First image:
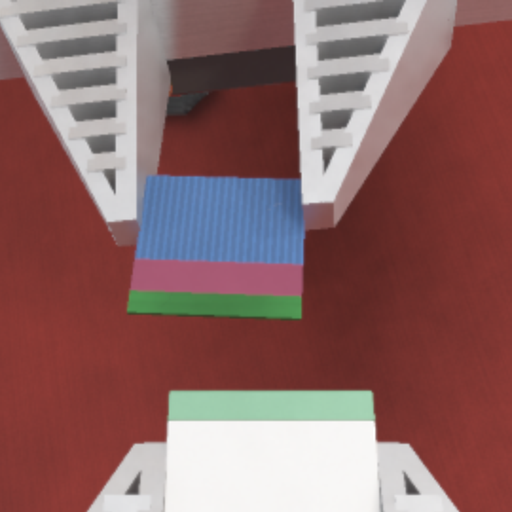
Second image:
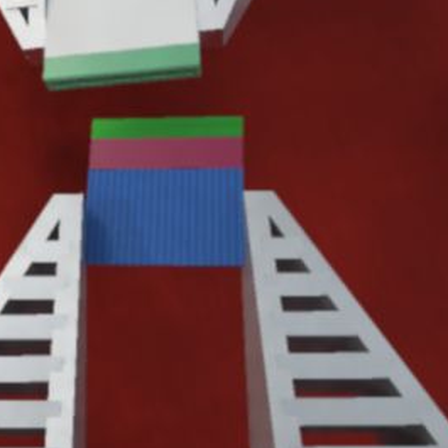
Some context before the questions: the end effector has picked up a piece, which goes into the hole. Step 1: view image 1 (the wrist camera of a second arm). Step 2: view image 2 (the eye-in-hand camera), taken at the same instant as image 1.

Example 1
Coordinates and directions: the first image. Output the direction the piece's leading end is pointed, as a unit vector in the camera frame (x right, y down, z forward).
[-0.06, 0.92, -0.39]
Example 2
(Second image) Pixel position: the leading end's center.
[166, 118]
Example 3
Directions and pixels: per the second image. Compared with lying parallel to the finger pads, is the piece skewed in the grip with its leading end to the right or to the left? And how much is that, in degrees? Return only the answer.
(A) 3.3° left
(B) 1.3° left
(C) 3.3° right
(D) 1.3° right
C
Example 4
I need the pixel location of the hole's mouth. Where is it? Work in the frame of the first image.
[270, 395]
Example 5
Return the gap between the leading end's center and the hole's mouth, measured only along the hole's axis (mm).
11.7 mm
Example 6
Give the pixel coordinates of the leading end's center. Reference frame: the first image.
[213, 316]
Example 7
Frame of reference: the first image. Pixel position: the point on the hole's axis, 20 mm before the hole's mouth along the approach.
[268, 285]
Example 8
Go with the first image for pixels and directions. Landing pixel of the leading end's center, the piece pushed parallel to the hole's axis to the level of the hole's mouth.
[212, 384]
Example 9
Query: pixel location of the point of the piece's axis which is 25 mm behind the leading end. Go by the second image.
[162, 252]
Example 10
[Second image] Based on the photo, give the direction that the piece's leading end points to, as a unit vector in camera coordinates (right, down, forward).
[0.05, -0.93, 0.38]
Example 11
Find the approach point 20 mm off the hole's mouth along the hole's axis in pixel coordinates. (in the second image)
[122, 172]
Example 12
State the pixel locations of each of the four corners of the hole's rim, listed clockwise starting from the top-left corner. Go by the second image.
[53, 84], [191, 70], [192, 74], [54, 86]
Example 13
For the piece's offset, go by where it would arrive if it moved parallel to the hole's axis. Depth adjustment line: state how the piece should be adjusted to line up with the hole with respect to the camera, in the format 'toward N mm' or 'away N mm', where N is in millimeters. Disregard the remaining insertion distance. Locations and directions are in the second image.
away 4.8 mm
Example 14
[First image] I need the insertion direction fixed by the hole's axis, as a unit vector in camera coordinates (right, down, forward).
[0.00, 0.92, -0.38]
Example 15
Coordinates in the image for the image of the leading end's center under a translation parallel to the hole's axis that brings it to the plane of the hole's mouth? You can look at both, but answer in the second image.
[164, 63]
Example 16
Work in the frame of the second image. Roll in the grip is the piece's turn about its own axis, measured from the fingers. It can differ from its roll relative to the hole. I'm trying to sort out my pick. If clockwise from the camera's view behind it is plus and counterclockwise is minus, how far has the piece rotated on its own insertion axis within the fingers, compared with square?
-6.2°
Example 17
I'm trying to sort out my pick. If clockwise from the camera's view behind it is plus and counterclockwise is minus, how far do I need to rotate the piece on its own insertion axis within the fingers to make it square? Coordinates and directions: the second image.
6.2°
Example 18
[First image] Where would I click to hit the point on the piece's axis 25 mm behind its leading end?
[225, 188]
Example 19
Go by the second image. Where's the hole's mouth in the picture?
[121, 79]
